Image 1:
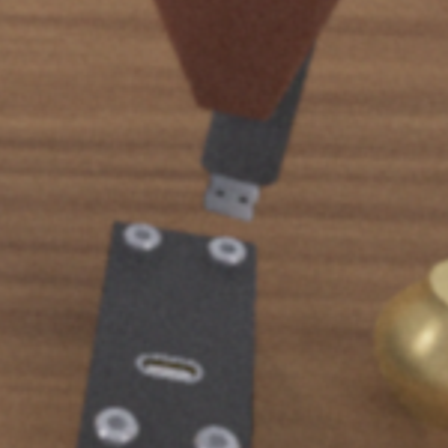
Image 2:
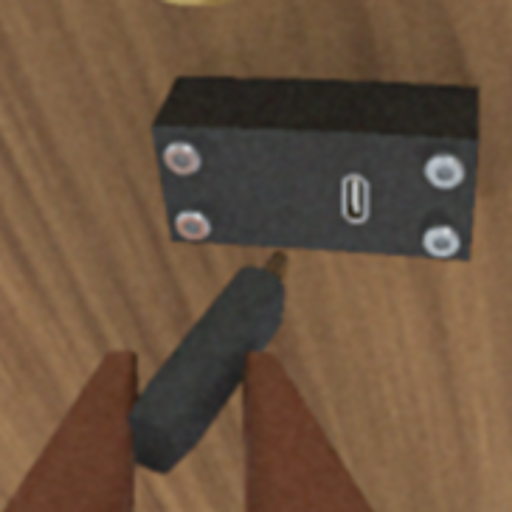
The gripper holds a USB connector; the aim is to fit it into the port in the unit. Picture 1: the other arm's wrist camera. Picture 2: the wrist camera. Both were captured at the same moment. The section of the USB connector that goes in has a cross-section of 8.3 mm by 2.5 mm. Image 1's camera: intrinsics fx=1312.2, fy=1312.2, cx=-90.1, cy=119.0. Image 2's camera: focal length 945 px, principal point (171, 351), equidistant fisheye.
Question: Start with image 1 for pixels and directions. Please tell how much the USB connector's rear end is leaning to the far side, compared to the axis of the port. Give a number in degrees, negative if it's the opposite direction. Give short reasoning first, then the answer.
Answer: Tip at (227, 213)
10 mm back along its center line: (243, 154)
If it were straight, that would be at (238, 160)
The difference has a component of 9.4 px to the far side
At about 3.82 px/mm, that's 9.4 / 3.82 = 2.5 mm
Its rear end leans asin(2.5 / 10) = 14° that way, so its tip points to the near side
So: 14
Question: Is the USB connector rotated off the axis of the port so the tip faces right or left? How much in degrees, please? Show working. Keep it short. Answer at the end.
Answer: Tip at (227, 213)
10 mm back along its center line: (243, 154)
If it were straight, that would be at (238, 160)
The difference has a component of 3.7 px right
At about 6.89 px/mm, that's 3.7 / 6.89 = 0.5 mm
Its rear end leans asin(0.5 / 10) = 3° that way, so its tip points left
So: left, 3 degrees
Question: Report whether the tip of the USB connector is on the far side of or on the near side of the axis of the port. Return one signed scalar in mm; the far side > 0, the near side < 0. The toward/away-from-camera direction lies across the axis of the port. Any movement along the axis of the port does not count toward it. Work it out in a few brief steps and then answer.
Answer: Image 1: tip at (227, 213), port at (169, 367)
Image 2: tip at (279, 271), port at (355, 199)
Let g be the gap along the axis, d the offset away from image 1's camera, and s the offset to the right in image 1
s ≈ 4.1 mm
In image 1 it looks 24.8 mm out along the axis: 0.72 g + 0.7 d - 0.01 s = 24.8
In image 2 it looks -9.2 mm across the axis (right is positive): -1.0 d - 0.1 s = -9.2
Solving: g = 26.0 mm, d = 8.8 mm
So: 8.8
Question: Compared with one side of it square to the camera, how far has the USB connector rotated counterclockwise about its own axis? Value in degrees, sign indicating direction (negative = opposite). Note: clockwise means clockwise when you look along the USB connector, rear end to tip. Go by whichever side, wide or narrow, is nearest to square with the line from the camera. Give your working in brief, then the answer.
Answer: Across its tip, its midline runs from (201, 205) to (254, 220)
Square to the camera, that would run from (201, 206) to (254, 220)
So it's rolled about 1° clockwise
So: -1
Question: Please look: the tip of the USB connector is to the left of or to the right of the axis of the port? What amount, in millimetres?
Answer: right, 4.1 mm
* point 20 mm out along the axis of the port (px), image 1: (187, 273)
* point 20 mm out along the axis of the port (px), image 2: (340, 273)
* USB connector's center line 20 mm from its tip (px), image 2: (220, 351)
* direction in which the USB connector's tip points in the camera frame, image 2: [0.49, -0.61, 0.62]
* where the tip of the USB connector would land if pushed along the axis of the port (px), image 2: (306, 174)
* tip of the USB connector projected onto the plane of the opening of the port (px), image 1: (202, 336)
